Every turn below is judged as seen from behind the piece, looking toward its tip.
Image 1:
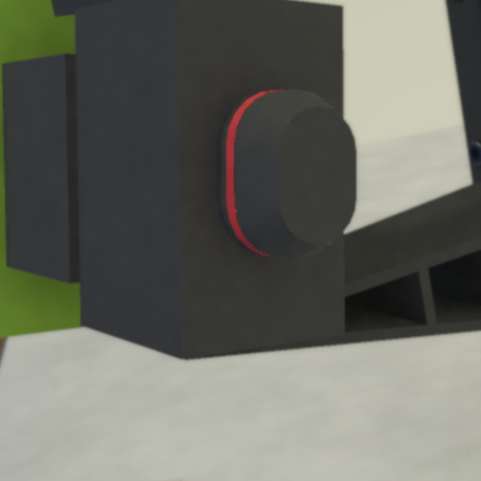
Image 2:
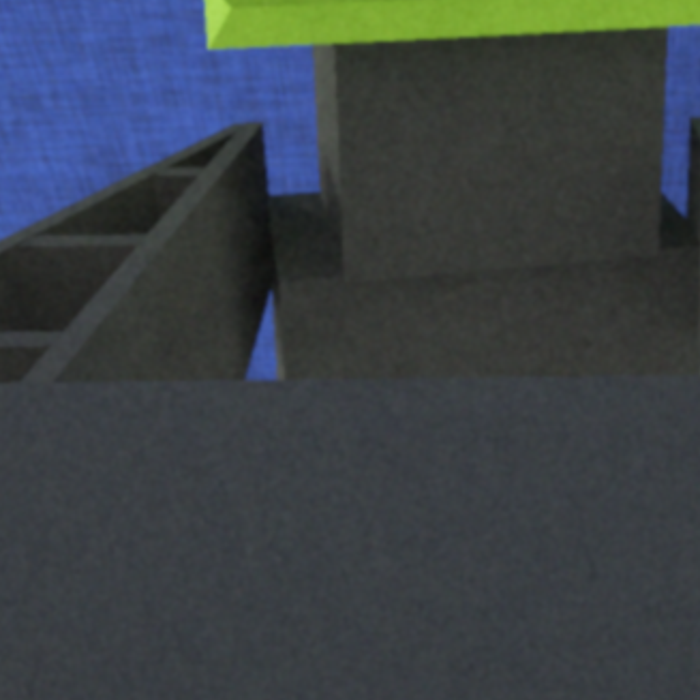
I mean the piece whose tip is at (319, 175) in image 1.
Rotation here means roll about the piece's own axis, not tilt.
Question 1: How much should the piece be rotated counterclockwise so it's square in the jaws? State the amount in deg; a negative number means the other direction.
-13
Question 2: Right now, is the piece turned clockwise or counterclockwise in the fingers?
counterclockwise
